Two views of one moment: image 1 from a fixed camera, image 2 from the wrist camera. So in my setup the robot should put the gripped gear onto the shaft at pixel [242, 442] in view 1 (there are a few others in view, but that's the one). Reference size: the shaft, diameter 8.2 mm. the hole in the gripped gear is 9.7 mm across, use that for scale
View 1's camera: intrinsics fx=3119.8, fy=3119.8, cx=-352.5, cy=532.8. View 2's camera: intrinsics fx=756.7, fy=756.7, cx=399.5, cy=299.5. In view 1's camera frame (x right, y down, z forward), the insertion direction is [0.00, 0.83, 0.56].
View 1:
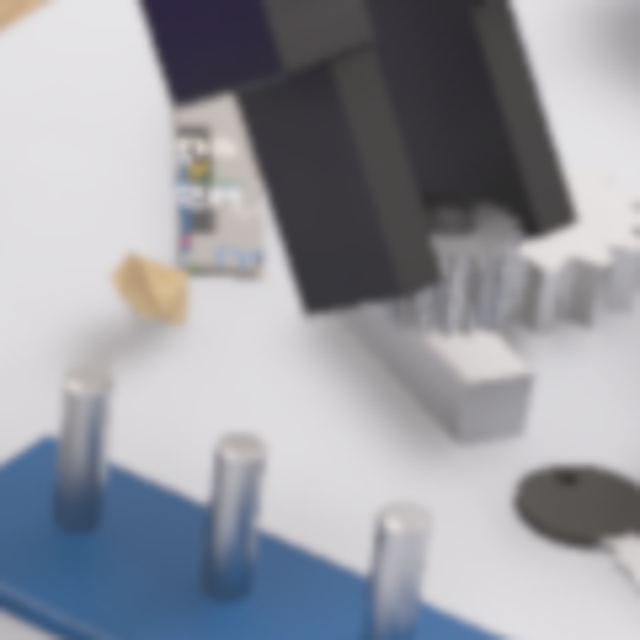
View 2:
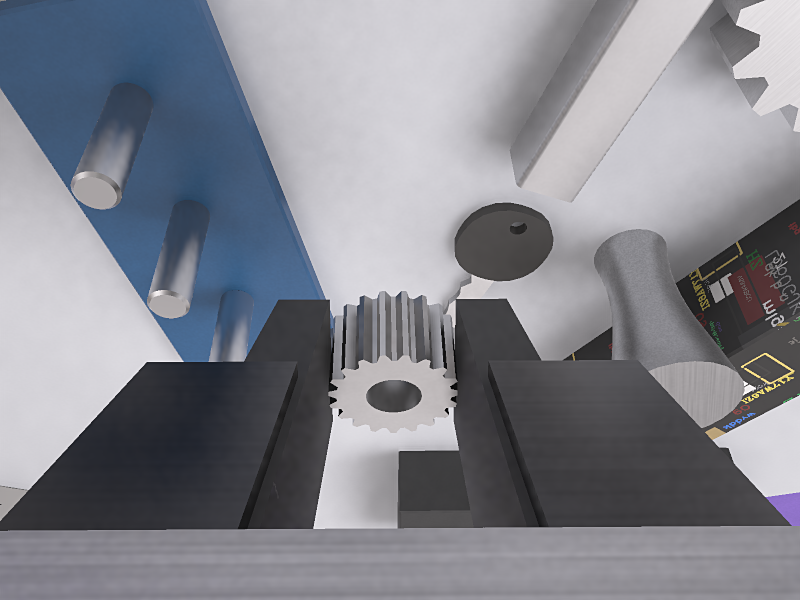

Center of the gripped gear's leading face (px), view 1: (435, 303)
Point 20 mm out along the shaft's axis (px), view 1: (255, 330)
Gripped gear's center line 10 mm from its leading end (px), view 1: (443, 248)
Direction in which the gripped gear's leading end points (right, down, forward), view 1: [0.01, 0.84, 0.55]
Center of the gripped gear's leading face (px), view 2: (392, 333)
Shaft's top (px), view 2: (167, 306)
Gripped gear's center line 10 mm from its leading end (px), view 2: (393, 376)
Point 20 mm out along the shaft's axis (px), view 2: (146, 390)
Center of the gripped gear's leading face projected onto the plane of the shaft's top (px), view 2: (392, 297)
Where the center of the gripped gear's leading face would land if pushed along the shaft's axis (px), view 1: (427, 352)
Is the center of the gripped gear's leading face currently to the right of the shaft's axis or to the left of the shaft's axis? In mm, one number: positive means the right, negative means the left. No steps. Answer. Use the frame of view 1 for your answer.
26.5
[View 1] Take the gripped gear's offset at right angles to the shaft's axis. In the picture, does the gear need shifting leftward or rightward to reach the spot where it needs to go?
It needs shifting leftward.
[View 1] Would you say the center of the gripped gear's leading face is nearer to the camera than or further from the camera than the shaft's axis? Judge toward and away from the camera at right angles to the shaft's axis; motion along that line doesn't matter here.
Further
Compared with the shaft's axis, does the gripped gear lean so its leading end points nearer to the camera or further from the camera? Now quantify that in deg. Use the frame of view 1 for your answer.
0°
